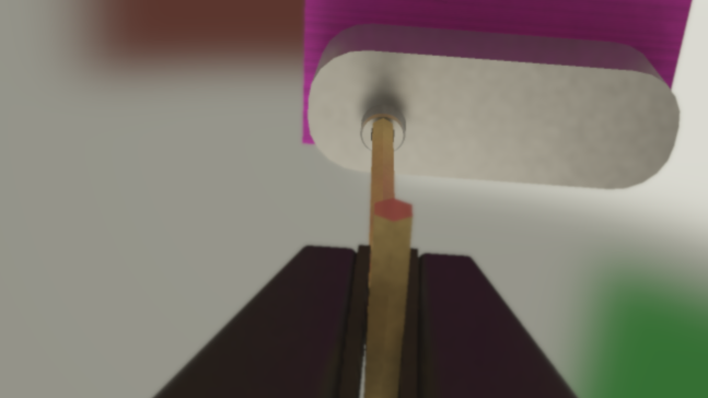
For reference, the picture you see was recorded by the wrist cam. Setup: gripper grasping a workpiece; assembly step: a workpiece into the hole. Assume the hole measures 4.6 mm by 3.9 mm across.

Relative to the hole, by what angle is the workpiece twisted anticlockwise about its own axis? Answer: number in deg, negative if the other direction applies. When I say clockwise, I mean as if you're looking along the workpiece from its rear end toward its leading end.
0.4

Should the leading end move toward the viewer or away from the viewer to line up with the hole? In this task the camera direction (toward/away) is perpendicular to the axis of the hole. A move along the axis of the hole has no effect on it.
away

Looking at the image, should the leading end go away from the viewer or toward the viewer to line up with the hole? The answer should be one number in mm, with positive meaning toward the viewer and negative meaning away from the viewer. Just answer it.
-1.5

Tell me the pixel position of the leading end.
[382, 127]

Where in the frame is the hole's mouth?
[382, 135]

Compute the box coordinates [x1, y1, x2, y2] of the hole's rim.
[370, 123, 394, 146]

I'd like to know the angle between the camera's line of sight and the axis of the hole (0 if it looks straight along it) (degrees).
26.9

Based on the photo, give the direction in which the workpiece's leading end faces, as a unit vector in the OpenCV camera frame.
[-0.03, -0.40, 0.92]

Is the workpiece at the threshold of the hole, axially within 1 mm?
yes

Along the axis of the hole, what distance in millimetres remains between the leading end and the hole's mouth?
0.2 mm

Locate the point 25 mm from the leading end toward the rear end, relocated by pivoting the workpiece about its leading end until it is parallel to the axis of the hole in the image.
[374, 207]

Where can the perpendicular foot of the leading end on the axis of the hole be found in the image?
[382, 135]

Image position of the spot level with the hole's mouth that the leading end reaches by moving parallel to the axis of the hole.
[382, 127]
